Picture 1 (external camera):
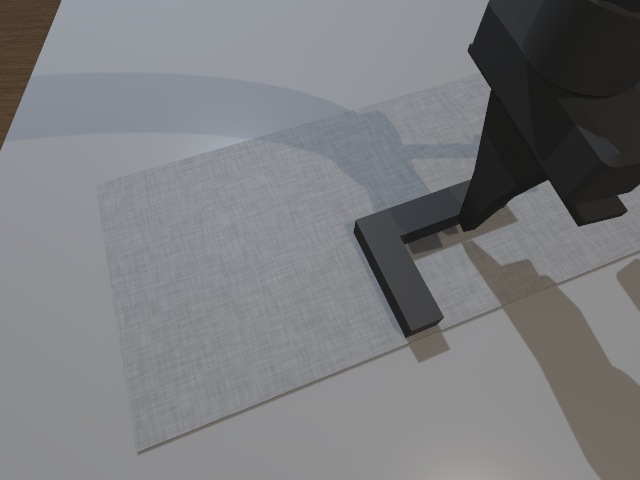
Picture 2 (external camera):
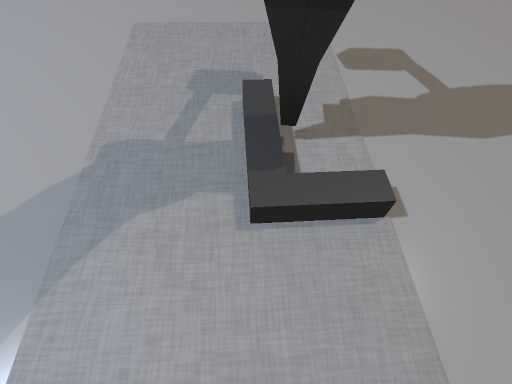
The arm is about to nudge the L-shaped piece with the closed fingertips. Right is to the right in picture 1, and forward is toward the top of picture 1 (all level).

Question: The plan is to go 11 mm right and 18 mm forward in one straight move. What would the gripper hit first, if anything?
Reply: The L-shaped piece
